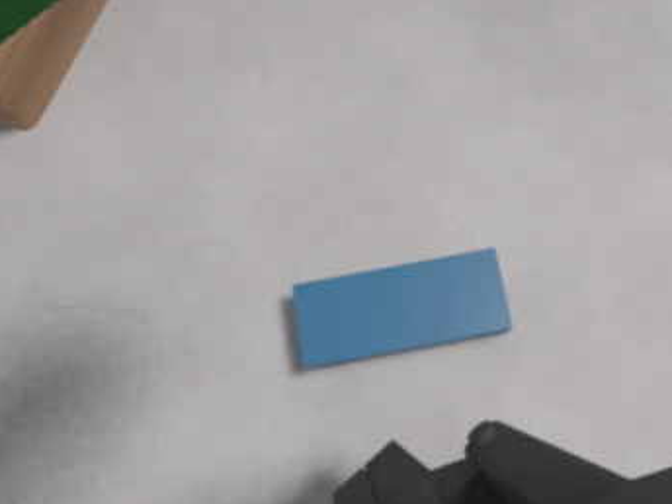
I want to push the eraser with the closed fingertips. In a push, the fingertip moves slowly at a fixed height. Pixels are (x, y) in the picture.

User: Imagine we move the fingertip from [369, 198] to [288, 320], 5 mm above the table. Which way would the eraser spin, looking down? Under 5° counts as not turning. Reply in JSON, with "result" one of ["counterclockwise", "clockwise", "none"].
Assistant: {"result": "counterclockwise"}
